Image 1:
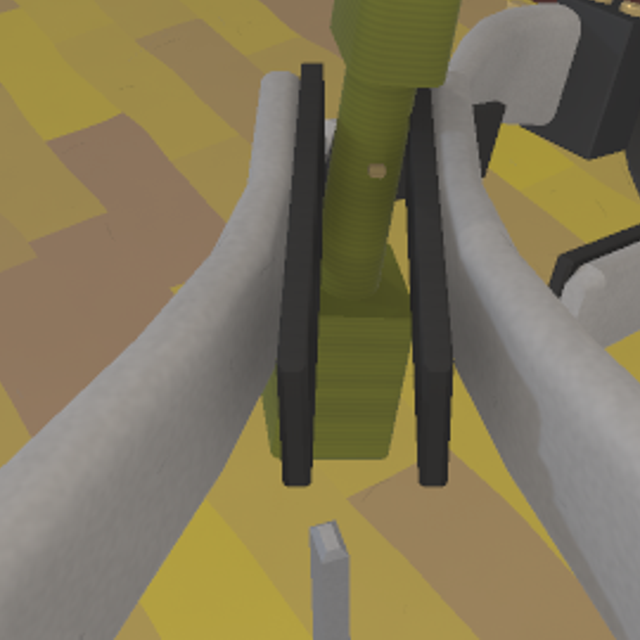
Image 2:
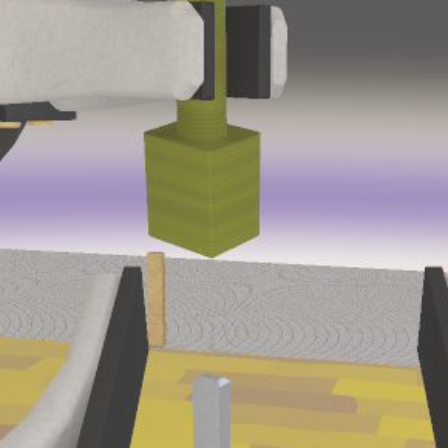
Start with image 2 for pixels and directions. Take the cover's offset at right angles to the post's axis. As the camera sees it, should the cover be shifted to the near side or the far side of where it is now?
the near side
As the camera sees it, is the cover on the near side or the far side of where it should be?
the far side
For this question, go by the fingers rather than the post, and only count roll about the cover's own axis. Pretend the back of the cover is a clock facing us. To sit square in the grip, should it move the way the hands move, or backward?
It should move the way the hands move, 11°.
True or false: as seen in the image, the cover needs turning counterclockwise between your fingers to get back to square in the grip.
False
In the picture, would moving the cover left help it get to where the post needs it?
No
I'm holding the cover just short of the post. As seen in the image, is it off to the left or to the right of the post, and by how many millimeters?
To the left, 1.0 mm
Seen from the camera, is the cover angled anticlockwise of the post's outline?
No
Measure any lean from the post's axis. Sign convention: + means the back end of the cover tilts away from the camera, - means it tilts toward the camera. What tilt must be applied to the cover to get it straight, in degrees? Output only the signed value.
+14
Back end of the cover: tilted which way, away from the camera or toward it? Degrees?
Toward the camera, 14°
